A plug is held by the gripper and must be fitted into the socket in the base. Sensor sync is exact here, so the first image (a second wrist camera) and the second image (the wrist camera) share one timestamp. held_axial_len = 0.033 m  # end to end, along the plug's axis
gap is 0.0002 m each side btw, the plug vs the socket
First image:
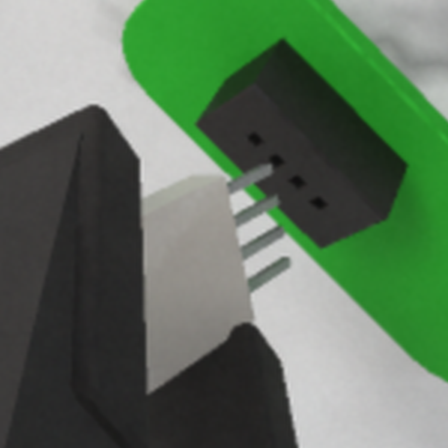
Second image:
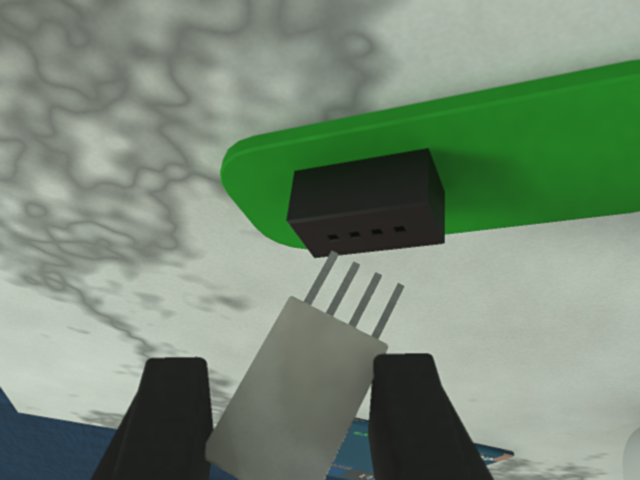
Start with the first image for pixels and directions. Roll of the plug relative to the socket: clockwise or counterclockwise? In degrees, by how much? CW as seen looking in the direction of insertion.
24 degrees clockwise

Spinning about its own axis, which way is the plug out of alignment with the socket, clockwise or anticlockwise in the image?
It's out clockwise.

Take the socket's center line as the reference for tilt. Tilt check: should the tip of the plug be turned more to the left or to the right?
left

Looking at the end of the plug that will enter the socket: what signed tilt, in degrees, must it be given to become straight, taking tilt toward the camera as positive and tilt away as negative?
10°

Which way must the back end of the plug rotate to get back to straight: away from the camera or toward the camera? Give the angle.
Away from the camera, 10°
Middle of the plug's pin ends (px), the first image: (277, 215)
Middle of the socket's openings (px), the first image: (287, 172)
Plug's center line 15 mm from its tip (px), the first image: (186, 267)
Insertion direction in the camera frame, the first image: [0.44, -0.53, 0.72]
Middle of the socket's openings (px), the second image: (365, 234)
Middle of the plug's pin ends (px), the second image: (367, 269)
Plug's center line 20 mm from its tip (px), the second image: (301, 395)
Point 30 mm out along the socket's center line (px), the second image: (349, 435)
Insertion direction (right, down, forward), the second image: [0.11, -0.84, 0.53]
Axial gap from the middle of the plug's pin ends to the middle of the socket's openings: 6.6 mm
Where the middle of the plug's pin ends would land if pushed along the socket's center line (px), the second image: (370, 230)
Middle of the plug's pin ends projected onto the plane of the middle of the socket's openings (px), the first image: (297, 176)

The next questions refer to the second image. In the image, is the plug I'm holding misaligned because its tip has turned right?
Yes

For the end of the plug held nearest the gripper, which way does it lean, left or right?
left
